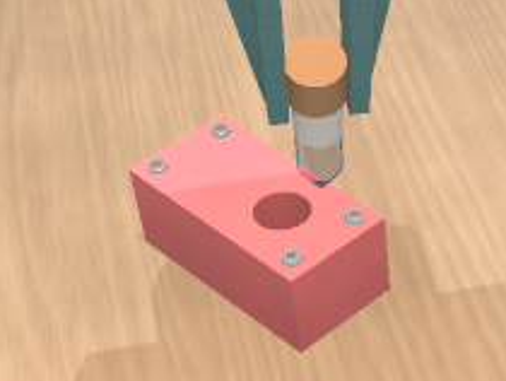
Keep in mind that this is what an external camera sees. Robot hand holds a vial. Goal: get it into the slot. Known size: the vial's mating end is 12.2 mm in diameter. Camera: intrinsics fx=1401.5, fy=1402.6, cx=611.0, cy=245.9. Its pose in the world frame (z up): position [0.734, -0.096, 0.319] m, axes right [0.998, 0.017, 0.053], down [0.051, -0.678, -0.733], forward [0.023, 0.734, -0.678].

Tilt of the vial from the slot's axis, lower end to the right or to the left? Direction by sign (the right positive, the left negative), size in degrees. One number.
-1
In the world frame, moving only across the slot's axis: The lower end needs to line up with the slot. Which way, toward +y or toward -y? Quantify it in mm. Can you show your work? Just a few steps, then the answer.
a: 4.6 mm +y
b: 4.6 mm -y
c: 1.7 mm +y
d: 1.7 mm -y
Move to the right ≈ -11.0 mm, along [0.97, 0.26, 0.00]
Move further from the camera ≈ -1.8 mm, along [-0.26, 0.97, 0.00]
y: -11.0 × 0.26 + -1.8 × 0.97 = -4.6 mm
Final answer: b
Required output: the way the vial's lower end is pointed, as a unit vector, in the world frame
[-0.11, 0.31, -0.94]
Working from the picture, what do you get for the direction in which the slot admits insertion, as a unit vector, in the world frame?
[0.00, 0.00, -1.00]
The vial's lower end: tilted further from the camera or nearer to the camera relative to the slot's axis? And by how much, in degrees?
further, 19°
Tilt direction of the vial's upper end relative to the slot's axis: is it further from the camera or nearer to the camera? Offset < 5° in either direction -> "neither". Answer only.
nearer
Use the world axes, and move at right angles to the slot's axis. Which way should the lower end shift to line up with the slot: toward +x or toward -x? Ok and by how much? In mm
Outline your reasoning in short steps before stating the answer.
Move to the right ≈ -11.0 mm, along [0.97, 0.26, 0.00]
Move further from the camera ≈ -1.8 mm, along [-0.26, 0.97, 0.00]
x: -11.0 × 0.97 + -1.8 × -0.26 = -10.2 mm
Final answer: -x, 10.2 mm
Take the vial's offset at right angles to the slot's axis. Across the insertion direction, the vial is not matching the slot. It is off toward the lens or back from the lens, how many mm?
Back from the lens, 1.8 mm.
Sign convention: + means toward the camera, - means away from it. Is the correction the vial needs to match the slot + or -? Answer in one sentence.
The correction is +.
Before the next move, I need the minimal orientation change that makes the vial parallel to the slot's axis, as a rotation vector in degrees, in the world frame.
[-18, -6, 0]
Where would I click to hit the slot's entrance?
(282, 210)
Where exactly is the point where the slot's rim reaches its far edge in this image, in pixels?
(280, 192)
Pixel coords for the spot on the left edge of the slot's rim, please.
(252, 214)
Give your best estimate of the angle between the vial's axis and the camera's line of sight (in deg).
31°
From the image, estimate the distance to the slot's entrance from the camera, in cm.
38.3 cm
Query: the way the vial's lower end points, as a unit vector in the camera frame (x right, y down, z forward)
[-0.15, 0.48, 0.87]
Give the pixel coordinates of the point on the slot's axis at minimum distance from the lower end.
(279, 192)
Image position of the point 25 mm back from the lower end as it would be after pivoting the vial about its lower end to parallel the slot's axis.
(312, 107)
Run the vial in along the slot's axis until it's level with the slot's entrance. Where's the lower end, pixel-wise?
(323, 201)
